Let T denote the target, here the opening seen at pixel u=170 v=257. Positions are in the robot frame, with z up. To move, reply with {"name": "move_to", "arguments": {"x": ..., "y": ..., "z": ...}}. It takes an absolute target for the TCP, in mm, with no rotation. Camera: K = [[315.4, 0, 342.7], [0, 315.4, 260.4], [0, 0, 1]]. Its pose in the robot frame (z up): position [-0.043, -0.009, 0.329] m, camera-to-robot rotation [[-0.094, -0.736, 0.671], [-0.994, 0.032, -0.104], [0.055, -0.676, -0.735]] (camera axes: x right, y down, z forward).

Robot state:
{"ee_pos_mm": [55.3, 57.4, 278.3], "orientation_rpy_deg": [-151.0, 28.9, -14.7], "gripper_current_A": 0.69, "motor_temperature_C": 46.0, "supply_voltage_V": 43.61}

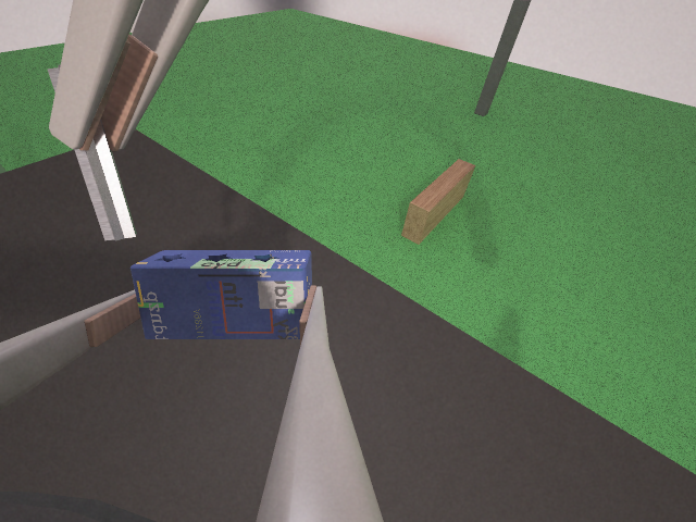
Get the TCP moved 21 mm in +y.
{"name": "move_to", "arguments": {"x": 55.3, "y": 78.4, "z": 278.3}}

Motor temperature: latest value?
46.0 C
